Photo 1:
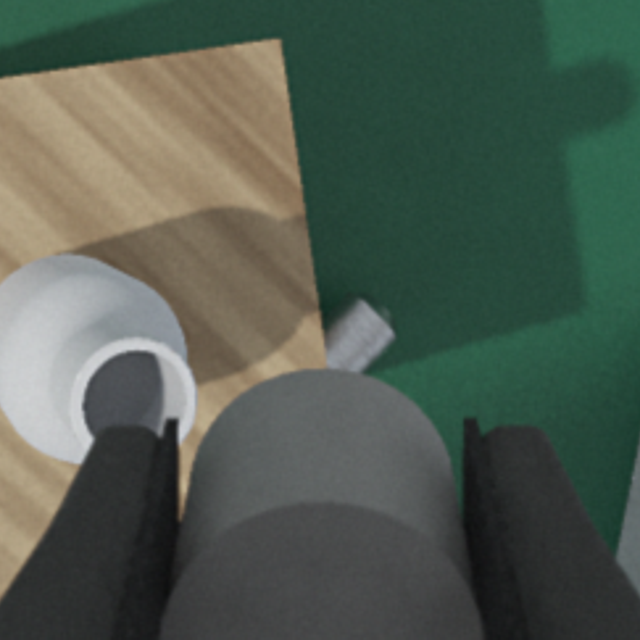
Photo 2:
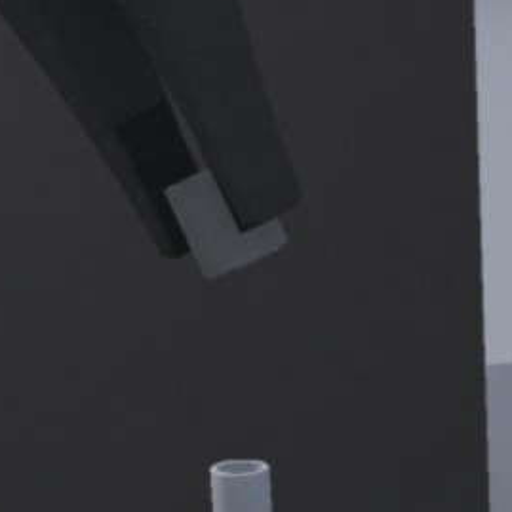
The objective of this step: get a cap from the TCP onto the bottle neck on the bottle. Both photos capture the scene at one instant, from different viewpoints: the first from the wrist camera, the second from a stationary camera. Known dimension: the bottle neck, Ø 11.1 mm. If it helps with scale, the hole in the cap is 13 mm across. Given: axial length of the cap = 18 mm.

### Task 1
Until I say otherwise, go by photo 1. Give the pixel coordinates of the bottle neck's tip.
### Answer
(134, 403)
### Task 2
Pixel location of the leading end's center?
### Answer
(321, 493)
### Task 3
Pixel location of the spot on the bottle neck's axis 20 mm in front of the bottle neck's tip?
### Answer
(186, 448)
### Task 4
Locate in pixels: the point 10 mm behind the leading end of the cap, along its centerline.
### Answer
(321, 572)
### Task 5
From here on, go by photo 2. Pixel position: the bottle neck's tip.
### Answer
(239, 467)
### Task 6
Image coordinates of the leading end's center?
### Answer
(246, 260)
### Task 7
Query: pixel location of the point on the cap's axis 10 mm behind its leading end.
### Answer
(223, 212)
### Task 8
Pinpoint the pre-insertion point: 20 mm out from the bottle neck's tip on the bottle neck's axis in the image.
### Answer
(233, 367)
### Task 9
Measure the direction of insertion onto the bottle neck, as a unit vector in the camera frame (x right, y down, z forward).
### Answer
[0.11, 0.98, 0.20]
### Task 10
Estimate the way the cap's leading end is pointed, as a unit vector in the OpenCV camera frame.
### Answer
[0.44, 0.90, 0.05]
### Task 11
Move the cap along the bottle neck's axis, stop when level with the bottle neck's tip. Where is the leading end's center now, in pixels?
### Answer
(258, 469)
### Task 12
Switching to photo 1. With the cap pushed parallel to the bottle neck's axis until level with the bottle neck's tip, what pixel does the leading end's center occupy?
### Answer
(179, 388)
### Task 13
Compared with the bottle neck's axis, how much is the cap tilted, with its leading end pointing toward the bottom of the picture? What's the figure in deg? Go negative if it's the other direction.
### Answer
-12
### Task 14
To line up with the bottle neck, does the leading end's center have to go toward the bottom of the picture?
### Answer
Yes
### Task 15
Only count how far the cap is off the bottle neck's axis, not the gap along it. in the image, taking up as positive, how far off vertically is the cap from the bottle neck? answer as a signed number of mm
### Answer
+1 mm
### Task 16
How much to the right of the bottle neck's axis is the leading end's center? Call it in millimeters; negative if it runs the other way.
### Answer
4
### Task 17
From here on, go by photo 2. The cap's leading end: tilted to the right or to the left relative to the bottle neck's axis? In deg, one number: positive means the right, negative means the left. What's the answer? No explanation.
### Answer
21
